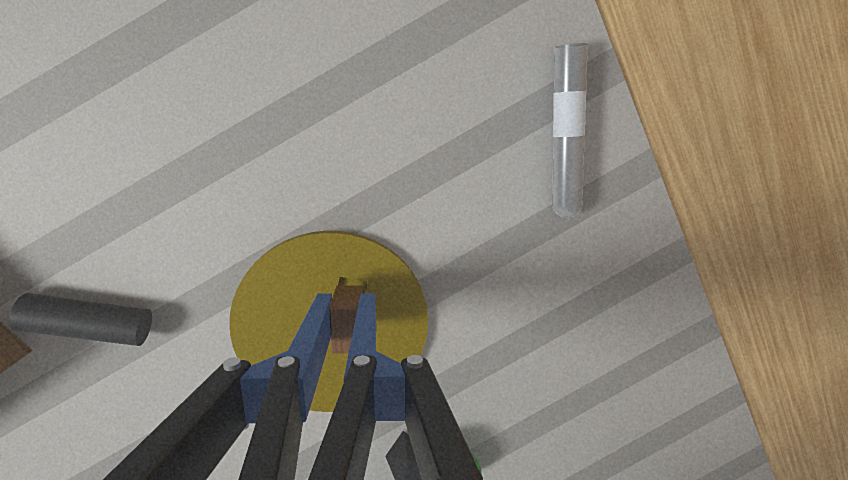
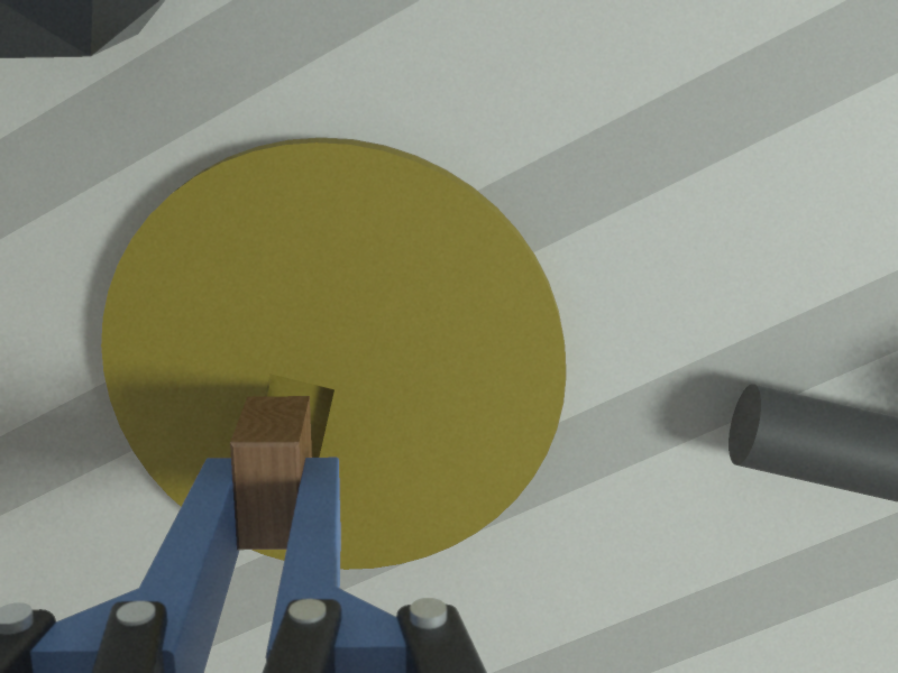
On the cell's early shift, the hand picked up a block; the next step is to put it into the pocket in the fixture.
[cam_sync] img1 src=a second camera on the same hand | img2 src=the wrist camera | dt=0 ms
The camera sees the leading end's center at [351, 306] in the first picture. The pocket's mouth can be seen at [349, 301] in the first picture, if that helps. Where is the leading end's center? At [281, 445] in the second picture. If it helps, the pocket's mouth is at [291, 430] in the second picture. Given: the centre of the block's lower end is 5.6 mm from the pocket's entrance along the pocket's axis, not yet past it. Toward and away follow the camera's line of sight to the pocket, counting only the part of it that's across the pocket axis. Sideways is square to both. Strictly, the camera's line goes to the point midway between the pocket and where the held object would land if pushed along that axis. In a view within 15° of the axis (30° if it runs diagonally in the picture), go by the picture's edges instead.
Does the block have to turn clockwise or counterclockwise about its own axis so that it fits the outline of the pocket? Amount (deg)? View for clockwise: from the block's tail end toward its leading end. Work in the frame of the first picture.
13° clockwise

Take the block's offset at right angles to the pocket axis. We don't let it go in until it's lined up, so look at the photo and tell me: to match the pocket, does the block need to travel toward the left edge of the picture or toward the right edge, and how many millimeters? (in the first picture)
Toward the left edge, 0.9 mm

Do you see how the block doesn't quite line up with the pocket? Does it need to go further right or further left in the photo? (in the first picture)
It needs to go further left.

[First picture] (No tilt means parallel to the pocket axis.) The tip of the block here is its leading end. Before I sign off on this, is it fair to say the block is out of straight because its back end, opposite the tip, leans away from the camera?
Yes

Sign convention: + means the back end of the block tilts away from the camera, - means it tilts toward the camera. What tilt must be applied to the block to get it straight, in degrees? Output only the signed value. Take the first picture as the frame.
-4
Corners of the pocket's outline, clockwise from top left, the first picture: [339, 276], [368, 281], [358, 325], [330, 321]
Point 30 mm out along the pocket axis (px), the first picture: [347, 333]
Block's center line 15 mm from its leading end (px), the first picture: [346, 324]
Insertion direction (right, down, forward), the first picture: [-0.13, -0.26, 0.96]
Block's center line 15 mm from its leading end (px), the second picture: [271, 482]
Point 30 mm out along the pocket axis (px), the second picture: [256, 517]
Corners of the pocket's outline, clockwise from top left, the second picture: [269, 373], [334, 389], [313, 484], [250, 469]
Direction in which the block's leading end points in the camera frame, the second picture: [-0.04, -0.33, 0.94]
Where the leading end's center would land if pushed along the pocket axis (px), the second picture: [287, 430]
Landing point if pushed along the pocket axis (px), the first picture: [351, 301]
